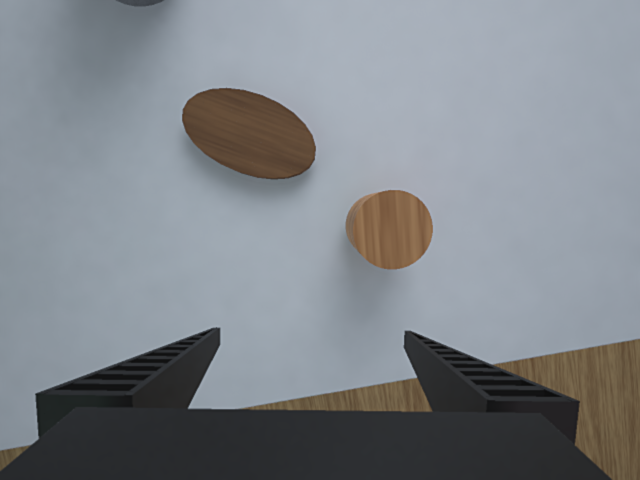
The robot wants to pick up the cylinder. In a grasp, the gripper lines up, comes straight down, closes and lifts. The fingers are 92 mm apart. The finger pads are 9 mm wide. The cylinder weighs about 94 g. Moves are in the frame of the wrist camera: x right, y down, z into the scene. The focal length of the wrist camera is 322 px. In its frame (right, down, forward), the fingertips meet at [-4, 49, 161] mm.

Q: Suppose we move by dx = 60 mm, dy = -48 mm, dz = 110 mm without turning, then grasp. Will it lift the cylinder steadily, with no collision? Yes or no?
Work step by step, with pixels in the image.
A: Open fingertips: [331, 239] and [440, 242]
Their height above the table: 23 mm
Way in: clear.
The fingers overlap it by 36 mm from their tips.
Width at the pads: 57 mm
Once gripped, the pads press on it about 5° from head-on.
Weight: about 94 g
Center of mass: [384, 227], 12 mm horizontally from the middle of where it's gripped
The pads can hold that.
Answer: Yes
